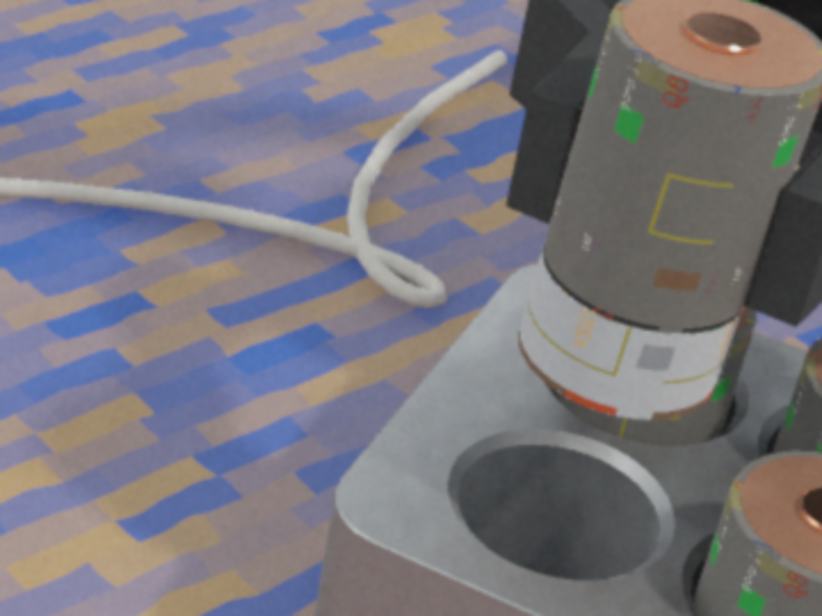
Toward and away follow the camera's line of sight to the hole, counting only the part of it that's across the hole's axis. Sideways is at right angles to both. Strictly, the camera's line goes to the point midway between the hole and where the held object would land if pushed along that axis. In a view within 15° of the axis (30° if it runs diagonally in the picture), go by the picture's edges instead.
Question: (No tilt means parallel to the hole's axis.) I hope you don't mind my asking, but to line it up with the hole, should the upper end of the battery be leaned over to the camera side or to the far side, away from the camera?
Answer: Camera side
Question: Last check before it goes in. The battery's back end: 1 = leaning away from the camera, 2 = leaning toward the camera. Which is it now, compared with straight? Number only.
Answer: 1
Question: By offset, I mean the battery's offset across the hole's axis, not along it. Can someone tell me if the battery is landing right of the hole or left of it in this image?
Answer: It's landing right of it.
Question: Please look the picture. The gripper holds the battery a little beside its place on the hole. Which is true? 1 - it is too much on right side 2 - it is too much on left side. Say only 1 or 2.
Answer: 1
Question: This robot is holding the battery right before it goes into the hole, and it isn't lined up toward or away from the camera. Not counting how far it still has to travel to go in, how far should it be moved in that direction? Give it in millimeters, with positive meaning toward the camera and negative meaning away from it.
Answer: +3.2 mm
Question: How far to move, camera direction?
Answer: 3.2 mm toward the camera.
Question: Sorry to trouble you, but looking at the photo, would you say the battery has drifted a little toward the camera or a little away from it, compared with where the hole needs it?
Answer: away
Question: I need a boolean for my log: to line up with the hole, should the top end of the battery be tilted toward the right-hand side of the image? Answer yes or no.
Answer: no
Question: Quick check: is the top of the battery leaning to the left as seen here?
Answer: No.
